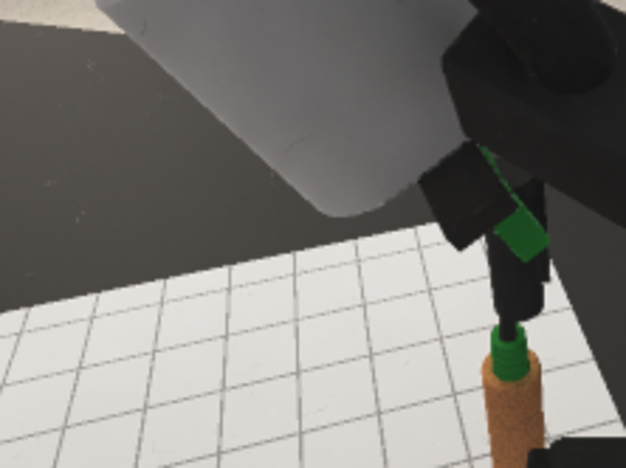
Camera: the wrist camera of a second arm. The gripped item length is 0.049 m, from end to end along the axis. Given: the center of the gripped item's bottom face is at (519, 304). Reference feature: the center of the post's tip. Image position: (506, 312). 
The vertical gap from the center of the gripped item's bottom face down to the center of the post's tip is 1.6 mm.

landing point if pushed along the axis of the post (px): (519, 308)
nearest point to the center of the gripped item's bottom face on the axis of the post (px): (505, 308)
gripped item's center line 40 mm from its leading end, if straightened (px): (511, 201)
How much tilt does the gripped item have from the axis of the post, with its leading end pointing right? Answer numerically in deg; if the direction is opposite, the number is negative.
1
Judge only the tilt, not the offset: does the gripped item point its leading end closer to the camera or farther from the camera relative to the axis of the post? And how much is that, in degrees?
closer, 2°
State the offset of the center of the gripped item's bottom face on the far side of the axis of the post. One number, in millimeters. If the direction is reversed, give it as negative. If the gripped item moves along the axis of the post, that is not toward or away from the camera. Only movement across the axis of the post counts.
1
